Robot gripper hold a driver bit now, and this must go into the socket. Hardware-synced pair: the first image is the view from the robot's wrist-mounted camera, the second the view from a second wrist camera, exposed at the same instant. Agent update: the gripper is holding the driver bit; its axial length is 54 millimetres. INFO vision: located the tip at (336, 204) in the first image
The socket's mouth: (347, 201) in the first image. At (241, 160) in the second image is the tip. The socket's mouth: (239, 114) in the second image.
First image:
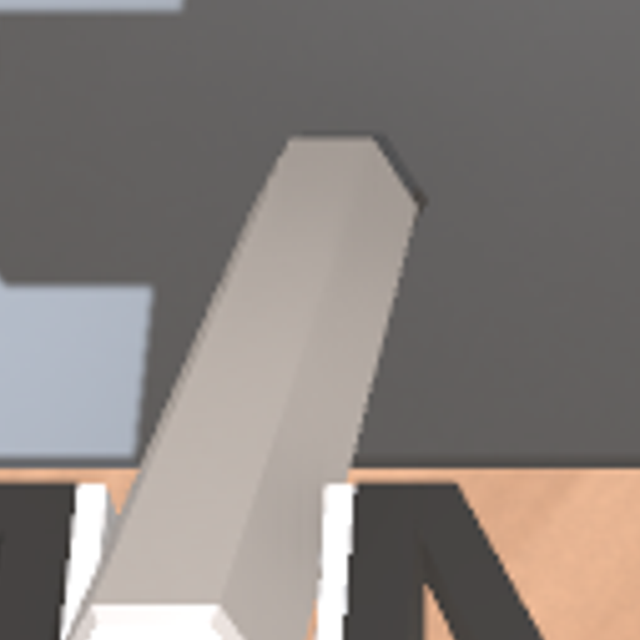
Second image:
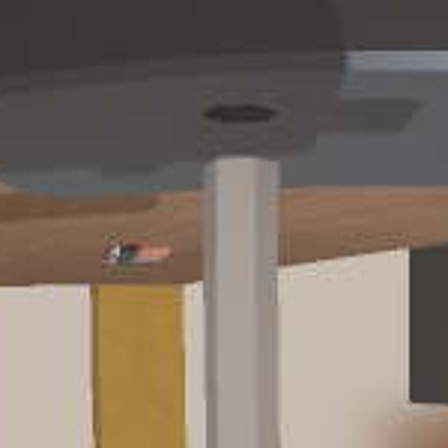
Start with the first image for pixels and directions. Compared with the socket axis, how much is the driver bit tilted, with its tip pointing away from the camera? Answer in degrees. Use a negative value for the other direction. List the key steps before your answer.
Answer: Tip at (336, 204)
30 mm back along its center line: (258, 428)
If it were straight, that would be at (259, 441)
The difference has a component of 12.0 px nearer to the camera
At about 21.65 px/mm, that's 12.0 / 21.65 = 0.6 mm
Its rear end leans asin(0.6 / 30) = 1° that way, so its tip points further from the camera
Final answer: 1
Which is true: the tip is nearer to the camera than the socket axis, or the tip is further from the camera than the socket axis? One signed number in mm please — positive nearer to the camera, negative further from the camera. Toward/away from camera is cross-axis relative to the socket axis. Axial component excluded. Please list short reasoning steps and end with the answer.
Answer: The first image: tip at (336, 204), socket at (347, 201)
The second image: tip at (241, 160), socket at (239, 114)
Let g be the gap along the axis, d the offset away from the first image's camera, and s the offset to the right in the first image
s ≈ -0.5 mm
In the first image it looks 0.3 mm out along the axis: 0.34 g + 0.94 d = 0.3
In the second image it looks 5.3 mm out along the axis: 0.97 g - 0.26 d - 0.04 s = 5.3
Solving: g = 5.0 mm, d = -1.5 mm
Final answer: 1.5
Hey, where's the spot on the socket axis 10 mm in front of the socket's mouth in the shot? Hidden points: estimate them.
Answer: (326, 266)
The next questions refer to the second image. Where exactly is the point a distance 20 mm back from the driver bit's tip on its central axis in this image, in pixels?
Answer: (241, 336)
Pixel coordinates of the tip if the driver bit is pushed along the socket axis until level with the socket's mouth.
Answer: (241, 117)
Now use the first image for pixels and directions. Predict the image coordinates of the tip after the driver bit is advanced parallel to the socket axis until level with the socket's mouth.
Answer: (346, 172)
